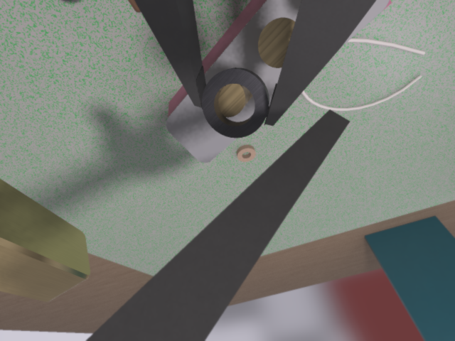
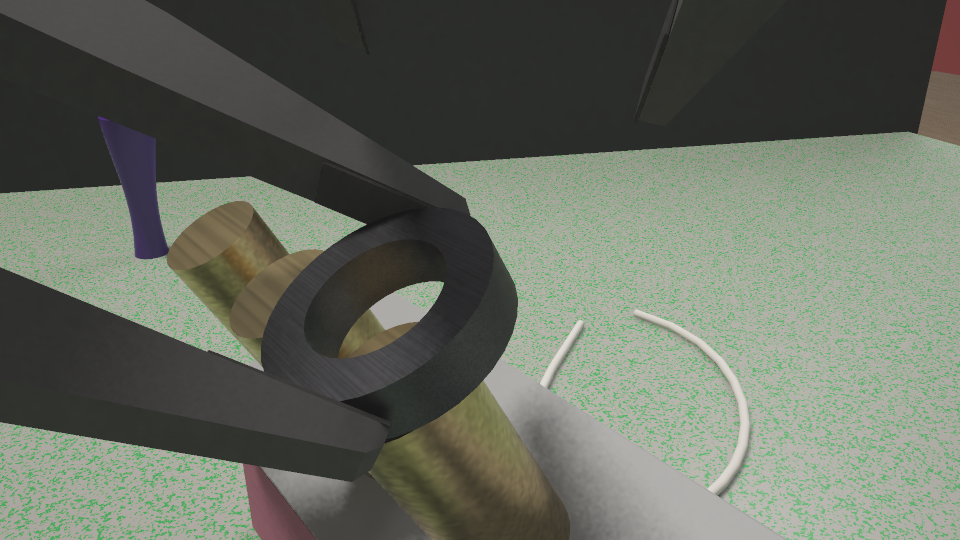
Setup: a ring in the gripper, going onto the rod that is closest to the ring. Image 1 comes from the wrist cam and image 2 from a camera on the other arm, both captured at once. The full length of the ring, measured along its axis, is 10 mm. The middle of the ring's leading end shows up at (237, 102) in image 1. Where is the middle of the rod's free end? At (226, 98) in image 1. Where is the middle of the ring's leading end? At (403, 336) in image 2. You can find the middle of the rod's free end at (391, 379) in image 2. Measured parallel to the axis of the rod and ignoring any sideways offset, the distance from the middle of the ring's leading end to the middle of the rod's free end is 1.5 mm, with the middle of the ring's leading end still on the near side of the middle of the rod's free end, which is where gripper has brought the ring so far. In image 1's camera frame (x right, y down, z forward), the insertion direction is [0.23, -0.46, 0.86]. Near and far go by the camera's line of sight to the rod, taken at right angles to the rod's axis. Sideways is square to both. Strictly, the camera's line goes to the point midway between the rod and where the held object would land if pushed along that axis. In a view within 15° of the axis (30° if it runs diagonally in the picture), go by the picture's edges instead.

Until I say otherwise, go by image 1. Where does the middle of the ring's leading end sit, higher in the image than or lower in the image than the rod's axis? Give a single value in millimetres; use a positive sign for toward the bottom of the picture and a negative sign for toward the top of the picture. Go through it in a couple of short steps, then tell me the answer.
Leading end at (237, 102), rod at (226, 98)
Gap along the axis ≈ 1.5 mm
Pushed straight on, it lands at (237, 102)
Its miss has a component of 2.8 px toward the bottom of the picture
Scale that way ≈ 1.7 px/mm
Offset = 2.8 / 1.7 = 1.6 mm
Answer: 1.6

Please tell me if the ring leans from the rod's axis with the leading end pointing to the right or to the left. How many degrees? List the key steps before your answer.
Leading end at (237, 102)
10 mm back along its center line: (233, 106)
If it were straight, that would be at (233, 106)
The difference has a component of 0.0 px to the right
At about 1.75 px/mm, that's 0.0 / 1.75 = 0.0 mm
Its rear end leans asin(0.0 / 10) = 0° that way
Answer: 0 degrees
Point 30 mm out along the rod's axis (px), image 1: (212, 109)
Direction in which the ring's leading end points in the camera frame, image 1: [0.23, -0.46, 0.86]
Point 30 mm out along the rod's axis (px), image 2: (280, 235)
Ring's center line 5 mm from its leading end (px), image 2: (388, 315)
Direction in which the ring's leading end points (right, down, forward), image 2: [0.39, 0.69, 0.61]
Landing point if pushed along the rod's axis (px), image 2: (408, 343)

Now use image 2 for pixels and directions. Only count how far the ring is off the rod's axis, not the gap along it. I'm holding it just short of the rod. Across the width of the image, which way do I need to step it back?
To the left.
